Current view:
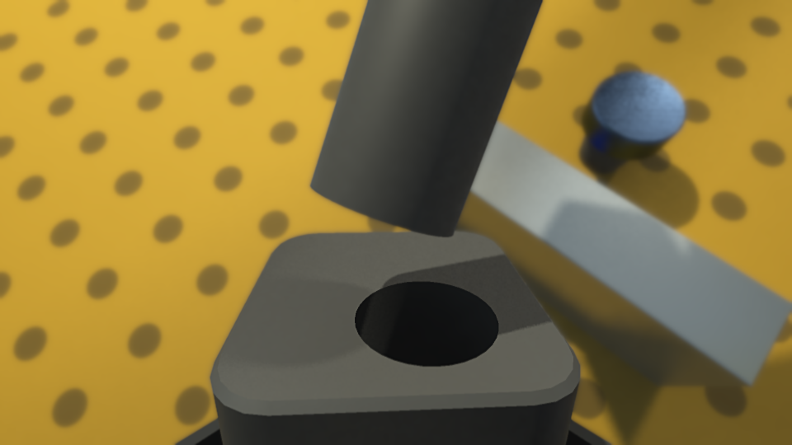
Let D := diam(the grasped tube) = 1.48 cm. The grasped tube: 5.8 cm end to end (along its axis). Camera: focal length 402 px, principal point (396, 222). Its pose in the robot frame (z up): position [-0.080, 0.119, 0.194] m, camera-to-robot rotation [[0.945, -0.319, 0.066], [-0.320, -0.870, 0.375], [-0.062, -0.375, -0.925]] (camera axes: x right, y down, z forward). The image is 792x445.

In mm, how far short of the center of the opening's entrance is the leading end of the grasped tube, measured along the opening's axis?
11.8 mm

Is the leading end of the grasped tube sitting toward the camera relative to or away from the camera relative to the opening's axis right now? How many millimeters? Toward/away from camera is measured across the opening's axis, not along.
Away, 1.2 mm

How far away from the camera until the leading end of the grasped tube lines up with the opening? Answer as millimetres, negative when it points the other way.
-1.2

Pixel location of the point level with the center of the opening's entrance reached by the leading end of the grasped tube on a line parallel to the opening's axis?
(382, 309)

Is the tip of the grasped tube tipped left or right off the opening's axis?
Left

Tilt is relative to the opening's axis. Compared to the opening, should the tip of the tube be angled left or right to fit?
Right.

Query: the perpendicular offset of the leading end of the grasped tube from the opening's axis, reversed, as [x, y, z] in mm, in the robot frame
[4.1, -2.4, 0.7]

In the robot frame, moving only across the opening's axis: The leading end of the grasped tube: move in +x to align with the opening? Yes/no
Yes

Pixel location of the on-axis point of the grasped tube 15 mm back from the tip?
(435, 57)

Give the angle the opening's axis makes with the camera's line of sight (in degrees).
55°

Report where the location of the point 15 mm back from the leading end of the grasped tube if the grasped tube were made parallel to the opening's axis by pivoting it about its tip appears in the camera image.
(382, 42)

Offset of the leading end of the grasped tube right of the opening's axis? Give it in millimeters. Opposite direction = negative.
-4.7

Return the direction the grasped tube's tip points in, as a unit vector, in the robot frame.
[-0.60, -0.64, -0.48]

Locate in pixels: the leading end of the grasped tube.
(382, 208)

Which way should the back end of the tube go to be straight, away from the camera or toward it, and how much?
Toward the camera, 12 degrees.

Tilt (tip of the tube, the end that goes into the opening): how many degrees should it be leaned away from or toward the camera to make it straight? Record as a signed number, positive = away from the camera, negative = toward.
12°

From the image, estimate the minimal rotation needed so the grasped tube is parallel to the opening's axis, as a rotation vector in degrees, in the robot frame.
[7, -16, 13]

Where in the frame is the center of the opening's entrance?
(425, 317)

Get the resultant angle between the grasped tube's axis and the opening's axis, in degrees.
22°
